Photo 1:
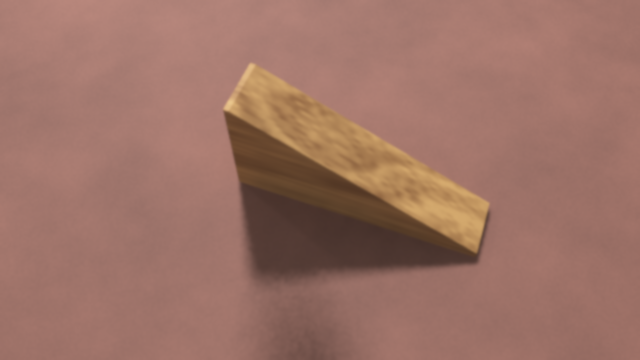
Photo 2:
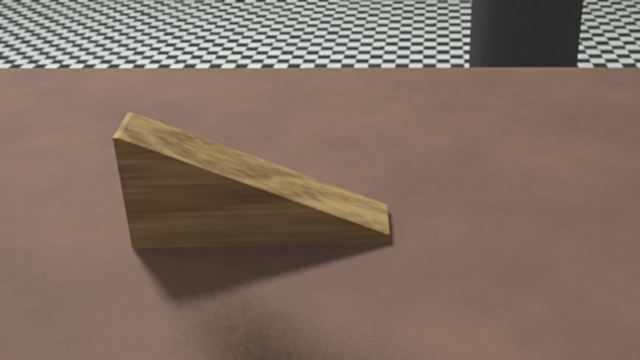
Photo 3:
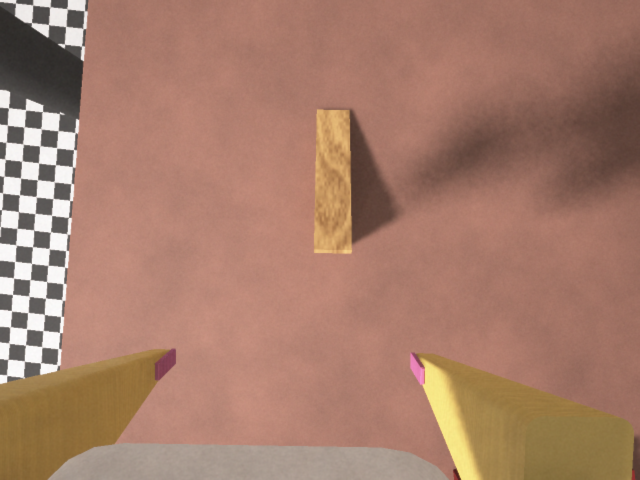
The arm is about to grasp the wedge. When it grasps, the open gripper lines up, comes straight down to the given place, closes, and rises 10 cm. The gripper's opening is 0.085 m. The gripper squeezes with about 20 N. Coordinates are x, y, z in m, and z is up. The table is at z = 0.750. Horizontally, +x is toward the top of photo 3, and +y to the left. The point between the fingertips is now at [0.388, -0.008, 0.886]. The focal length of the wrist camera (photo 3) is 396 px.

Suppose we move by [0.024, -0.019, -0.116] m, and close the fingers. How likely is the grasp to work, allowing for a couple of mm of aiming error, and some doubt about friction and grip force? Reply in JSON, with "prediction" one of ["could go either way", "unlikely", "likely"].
{"prediction": "could go either way"}

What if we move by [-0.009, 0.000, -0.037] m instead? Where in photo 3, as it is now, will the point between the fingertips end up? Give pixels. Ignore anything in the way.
[299, 349]

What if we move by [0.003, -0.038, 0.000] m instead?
[397, 350]

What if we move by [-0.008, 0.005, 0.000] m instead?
[279, 379]

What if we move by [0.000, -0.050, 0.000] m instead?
[431, 358]

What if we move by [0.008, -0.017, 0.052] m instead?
[349, 402]

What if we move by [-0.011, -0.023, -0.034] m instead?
[348, 356]

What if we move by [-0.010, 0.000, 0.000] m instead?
[293, 385]

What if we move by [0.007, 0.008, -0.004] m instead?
[273, 335]
